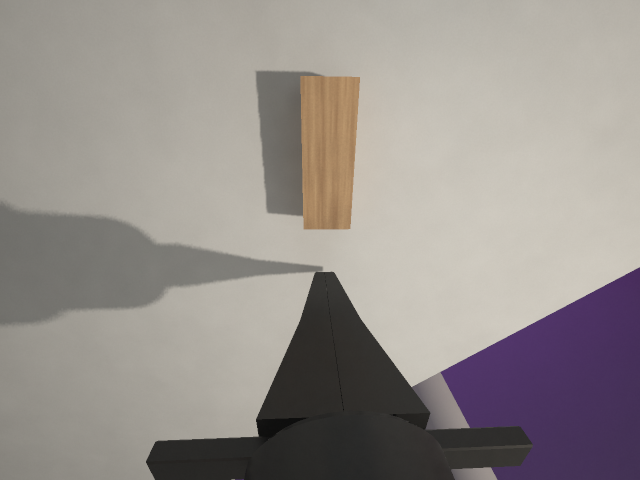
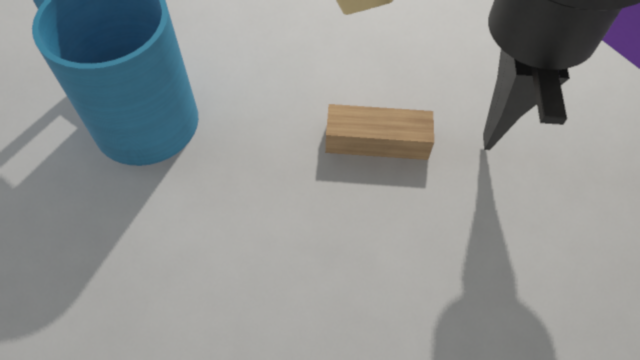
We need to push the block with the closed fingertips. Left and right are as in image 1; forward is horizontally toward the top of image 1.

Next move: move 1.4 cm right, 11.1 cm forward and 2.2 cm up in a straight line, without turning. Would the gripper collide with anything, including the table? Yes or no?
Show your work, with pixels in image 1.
Path of the gripper's tip: (324, 273) to (361, 79)
Height above the table: 0.6 cm to 2.8 cm
After 3.9 cm, a finger hits the block at (320, 229).
Answer: Yes
